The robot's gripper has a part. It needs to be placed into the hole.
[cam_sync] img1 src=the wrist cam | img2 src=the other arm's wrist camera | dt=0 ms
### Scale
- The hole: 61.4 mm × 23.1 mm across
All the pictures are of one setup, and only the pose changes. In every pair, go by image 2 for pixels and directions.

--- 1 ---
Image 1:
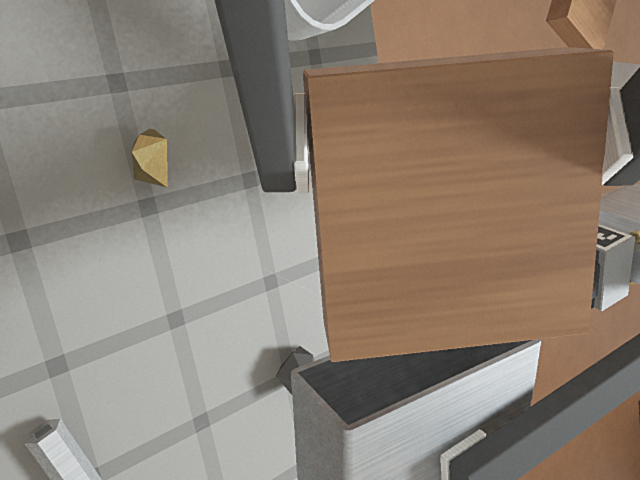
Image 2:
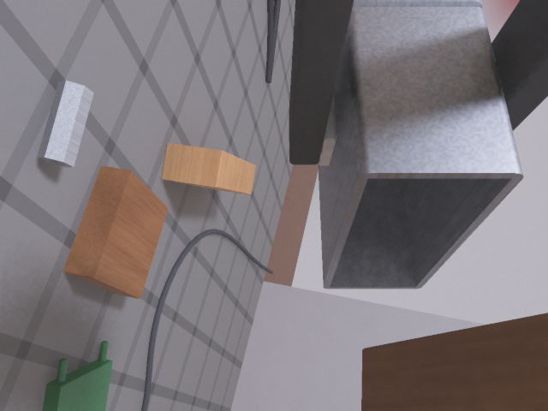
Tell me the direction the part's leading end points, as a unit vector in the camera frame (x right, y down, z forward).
[0.09, -0.90, 0.43]

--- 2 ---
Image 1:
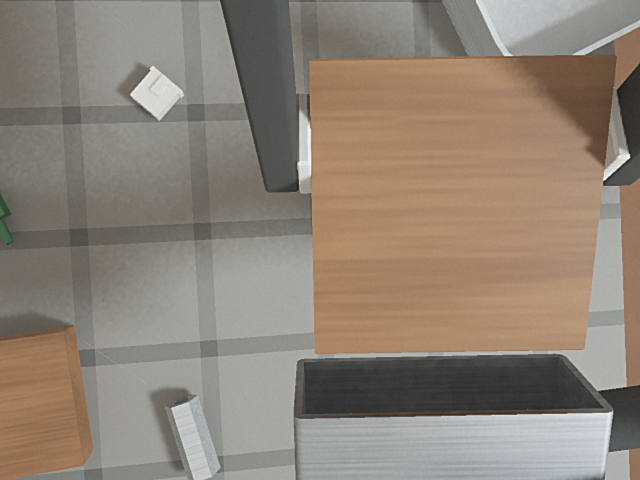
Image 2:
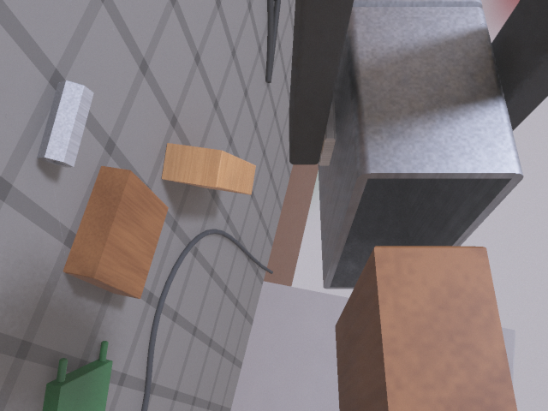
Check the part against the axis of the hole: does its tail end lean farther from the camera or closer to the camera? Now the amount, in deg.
0.3 deg closer
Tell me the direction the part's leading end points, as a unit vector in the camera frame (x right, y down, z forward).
[0.00, -0.90, 0.43]

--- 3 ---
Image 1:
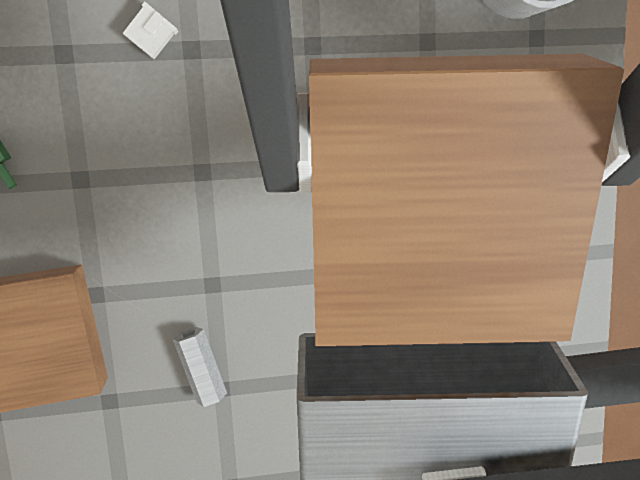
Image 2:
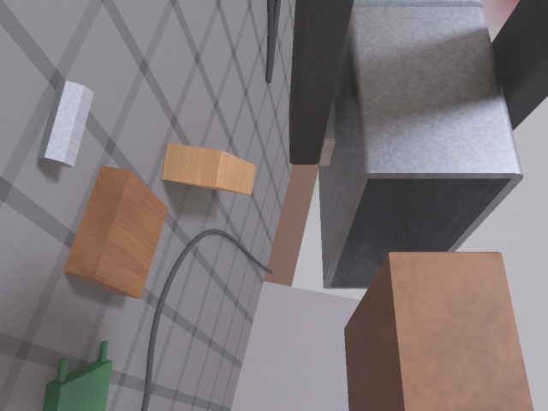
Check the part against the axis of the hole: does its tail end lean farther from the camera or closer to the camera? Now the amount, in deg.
0.0 deg
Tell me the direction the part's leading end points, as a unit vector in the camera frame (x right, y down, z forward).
[0.00, -0.90, 0.43]

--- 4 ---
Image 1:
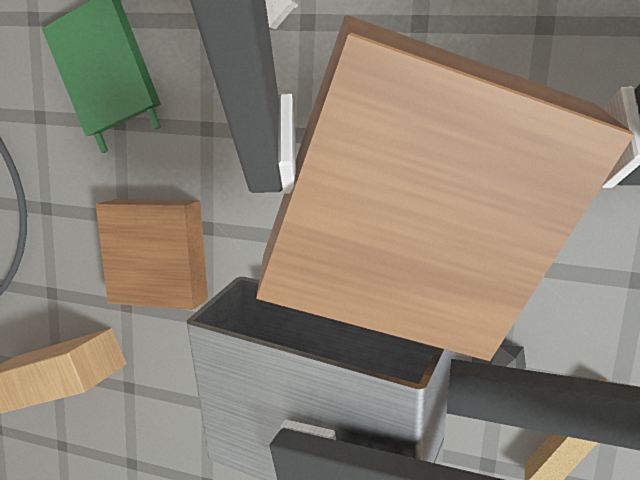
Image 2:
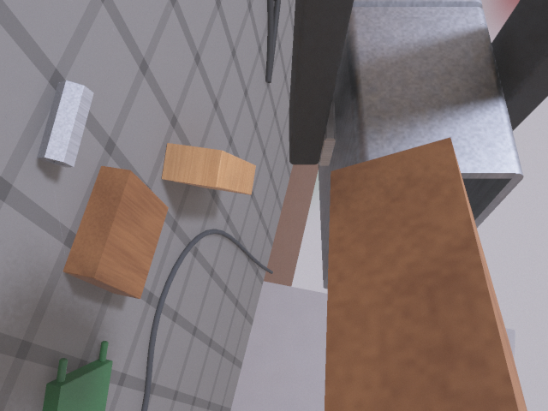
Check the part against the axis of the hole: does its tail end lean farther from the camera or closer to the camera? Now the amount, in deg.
20.7 deg closer
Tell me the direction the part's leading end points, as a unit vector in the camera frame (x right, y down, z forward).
[0.10, -0.70, 0.71]

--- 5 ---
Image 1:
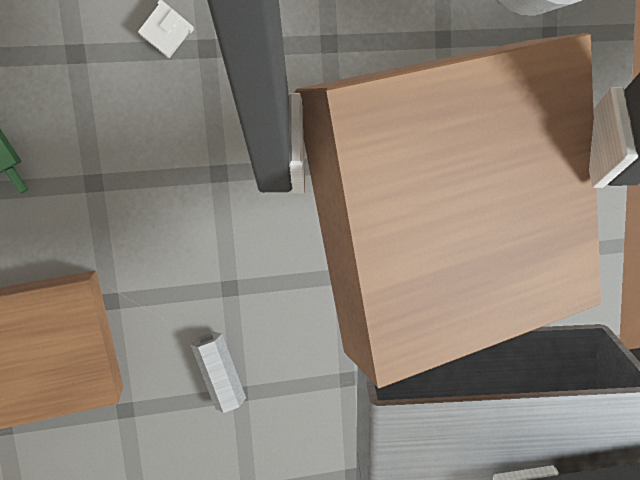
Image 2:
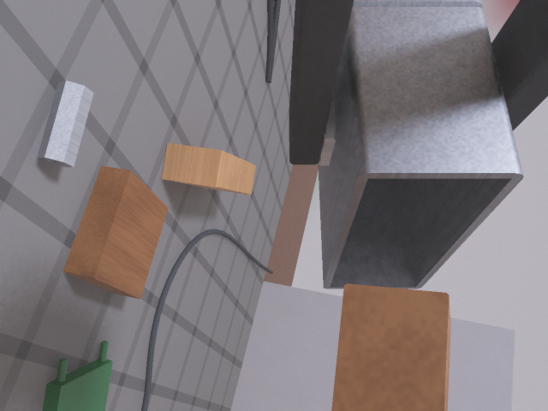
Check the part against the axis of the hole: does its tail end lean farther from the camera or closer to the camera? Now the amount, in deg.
6.6 deg farther
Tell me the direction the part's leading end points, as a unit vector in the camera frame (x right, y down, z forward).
[0.14, -0.95, 0.28]
